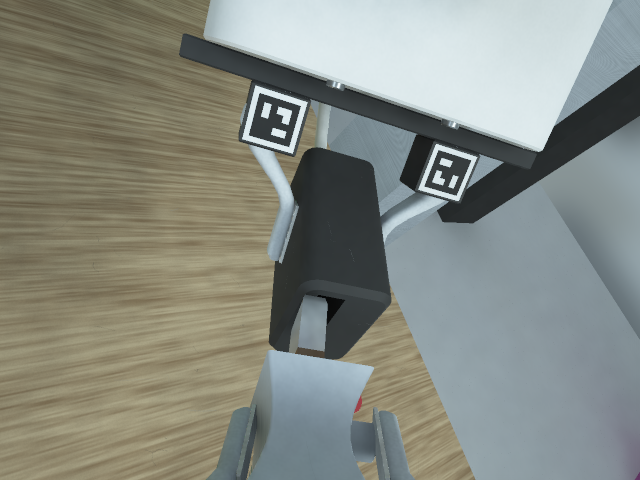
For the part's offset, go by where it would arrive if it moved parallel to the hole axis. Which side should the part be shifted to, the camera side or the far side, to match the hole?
The far side, 4.3 mm.
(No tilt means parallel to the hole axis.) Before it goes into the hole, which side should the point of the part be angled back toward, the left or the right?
It should be angled back toward the left.
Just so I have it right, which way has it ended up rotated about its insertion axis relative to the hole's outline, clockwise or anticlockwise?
Anticlockwise
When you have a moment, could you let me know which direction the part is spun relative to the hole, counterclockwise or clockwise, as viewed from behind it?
Counterclockwise
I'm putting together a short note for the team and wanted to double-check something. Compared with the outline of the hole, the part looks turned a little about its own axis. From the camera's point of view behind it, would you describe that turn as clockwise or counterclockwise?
Counterclockwise
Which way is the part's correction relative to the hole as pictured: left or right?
Right
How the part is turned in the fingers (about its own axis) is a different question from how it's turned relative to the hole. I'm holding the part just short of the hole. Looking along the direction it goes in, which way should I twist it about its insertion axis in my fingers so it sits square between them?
Counterclockwise
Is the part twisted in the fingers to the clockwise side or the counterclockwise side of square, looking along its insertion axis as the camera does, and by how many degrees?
the clockwise side, 12 degrees
